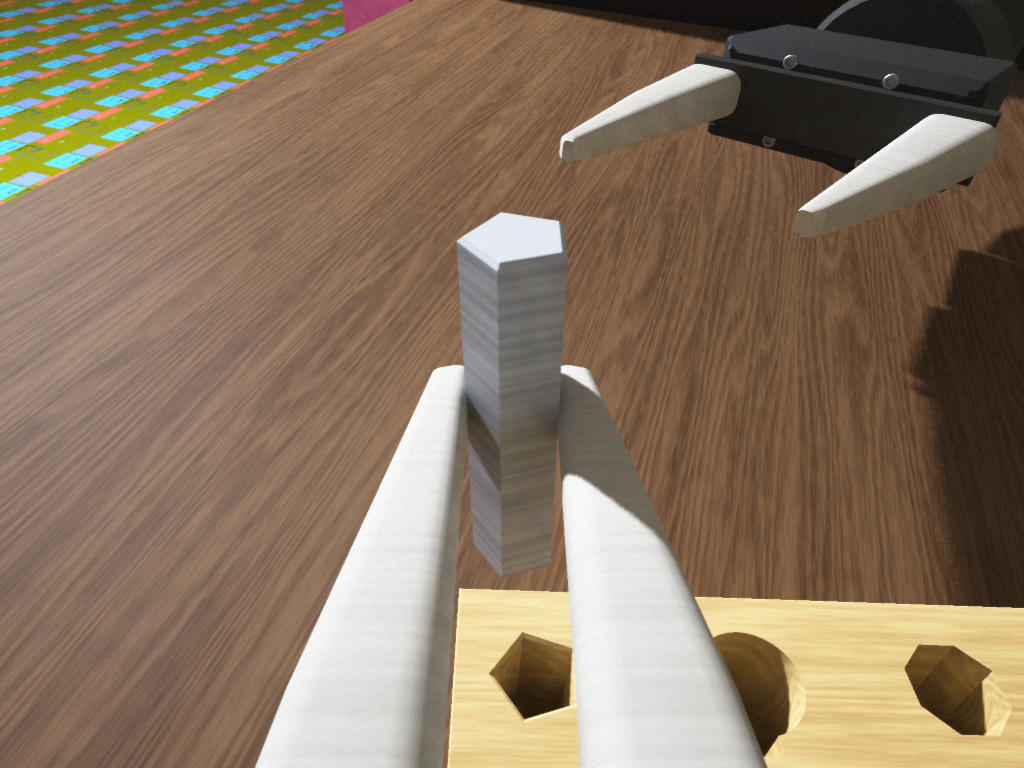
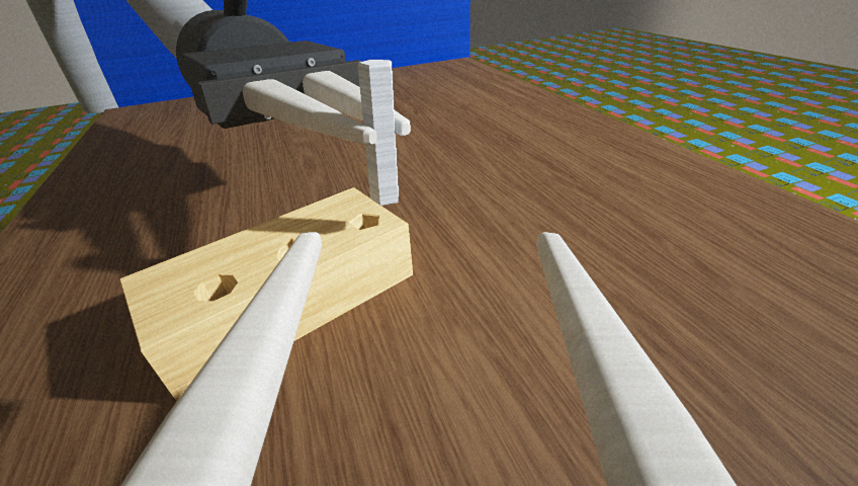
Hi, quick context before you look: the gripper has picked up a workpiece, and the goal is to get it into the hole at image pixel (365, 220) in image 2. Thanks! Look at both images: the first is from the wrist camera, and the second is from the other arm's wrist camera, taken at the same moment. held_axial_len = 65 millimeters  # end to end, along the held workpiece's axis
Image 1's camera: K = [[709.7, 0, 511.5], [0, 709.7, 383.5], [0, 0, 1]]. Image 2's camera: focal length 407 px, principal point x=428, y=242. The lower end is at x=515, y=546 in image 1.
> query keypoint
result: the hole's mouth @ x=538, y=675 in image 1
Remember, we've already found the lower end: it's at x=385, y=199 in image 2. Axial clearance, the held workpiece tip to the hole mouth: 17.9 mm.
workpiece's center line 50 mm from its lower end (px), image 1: x=516, y=331
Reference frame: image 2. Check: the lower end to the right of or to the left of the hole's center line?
right
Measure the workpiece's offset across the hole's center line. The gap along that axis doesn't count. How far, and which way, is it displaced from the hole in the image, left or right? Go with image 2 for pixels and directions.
12.3 mm right
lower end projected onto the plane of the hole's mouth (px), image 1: x=509, y=600
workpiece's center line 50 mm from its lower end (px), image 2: x=378, y=98
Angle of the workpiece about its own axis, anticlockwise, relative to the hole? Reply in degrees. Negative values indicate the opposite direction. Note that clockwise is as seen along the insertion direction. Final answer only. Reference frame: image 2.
0
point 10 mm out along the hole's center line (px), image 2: x=362, y=205
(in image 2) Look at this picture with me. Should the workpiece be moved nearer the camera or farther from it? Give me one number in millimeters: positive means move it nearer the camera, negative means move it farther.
-11.2 mm
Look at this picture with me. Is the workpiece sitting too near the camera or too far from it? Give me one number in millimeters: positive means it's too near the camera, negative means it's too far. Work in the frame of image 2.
+11.2 mm
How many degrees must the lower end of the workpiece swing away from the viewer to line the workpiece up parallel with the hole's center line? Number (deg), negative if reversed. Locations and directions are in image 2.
2
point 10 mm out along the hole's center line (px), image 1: x=542, y=647
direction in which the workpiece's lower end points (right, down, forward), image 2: [0.01, 0.83, 0.56]
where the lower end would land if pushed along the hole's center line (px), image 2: x=389, y=228
